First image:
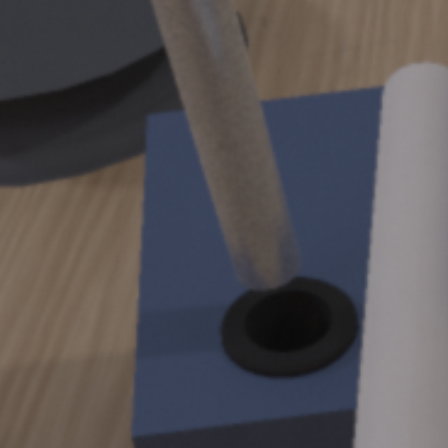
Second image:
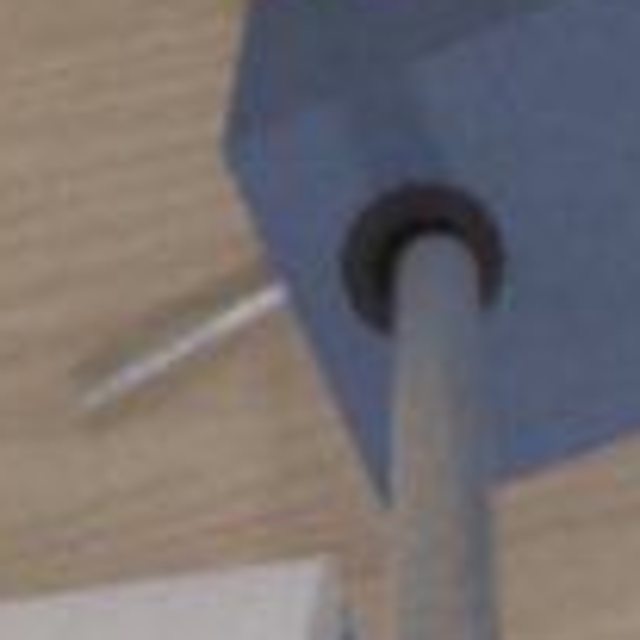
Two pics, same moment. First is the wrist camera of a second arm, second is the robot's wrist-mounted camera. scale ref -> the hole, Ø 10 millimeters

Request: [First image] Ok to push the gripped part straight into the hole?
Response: Not yet. Tilt the gripped part's rear end 6° right and 3° toward the camera, pivoting on its leading end. Shift the gripped part 1.3 mm right and 2.0 mm toward the camera. Then slide it straight in.
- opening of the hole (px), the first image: (288, 320)
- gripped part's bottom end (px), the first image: (268, 267)
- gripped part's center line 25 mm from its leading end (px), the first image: (213, 75)
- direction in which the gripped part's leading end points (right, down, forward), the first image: [0.19, 0.79, 0.58]
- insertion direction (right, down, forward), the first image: [0.08, 0.78, 0.62]
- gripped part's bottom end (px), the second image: (436, 276)
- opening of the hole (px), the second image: (422, 268)
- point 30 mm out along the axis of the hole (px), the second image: (421, 413)
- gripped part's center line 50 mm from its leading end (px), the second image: (441, 483)
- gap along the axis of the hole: 6.4 mm
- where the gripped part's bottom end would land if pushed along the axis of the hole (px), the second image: (436, 248)
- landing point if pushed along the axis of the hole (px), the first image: (275, 310)
